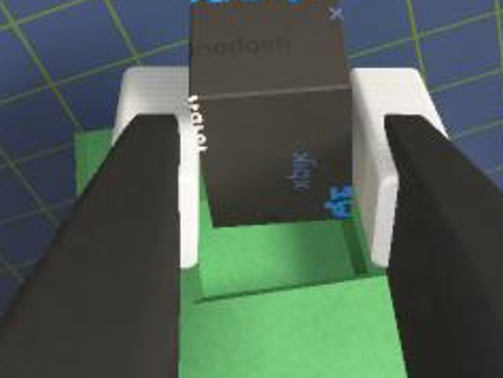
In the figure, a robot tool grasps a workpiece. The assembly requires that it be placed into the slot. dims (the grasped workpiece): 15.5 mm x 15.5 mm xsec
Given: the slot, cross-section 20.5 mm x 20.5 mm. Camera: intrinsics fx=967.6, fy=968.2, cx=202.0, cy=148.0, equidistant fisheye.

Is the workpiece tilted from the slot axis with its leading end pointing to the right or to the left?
Right
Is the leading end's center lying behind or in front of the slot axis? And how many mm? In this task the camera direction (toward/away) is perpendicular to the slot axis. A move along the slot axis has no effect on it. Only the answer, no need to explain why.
In front, 2.8 mm
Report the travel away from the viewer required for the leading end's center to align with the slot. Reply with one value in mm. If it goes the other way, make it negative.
+2.8
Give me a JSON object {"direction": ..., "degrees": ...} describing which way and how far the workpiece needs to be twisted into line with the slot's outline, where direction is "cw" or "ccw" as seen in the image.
{"direction": "ccw", "degrees": 7}
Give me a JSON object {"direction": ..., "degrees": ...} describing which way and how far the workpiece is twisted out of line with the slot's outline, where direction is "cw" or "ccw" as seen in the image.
{"direction": "cw", "degrees": 7}
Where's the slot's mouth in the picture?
(272, 210)
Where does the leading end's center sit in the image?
(278, 170)
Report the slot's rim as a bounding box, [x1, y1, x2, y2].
[183, 139, 369, 289]
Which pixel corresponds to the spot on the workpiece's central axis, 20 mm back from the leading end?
(267, 48)
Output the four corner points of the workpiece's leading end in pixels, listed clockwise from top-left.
(212, 124), (339, 114), (351, 219), (213, 229)
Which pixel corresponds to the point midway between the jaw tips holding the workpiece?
(271, 107)
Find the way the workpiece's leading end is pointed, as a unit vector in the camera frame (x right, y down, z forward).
[0.11, 0.63, 0.77]
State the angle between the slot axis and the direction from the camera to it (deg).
36°
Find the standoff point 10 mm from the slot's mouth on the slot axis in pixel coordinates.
(273, 160)
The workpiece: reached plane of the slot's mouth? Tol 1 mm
No
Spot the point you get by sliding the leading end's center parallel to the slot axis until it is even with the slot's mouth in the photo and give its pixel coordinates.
(277, 228)
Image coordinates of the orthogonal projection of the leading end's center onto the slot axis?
(273, 151)
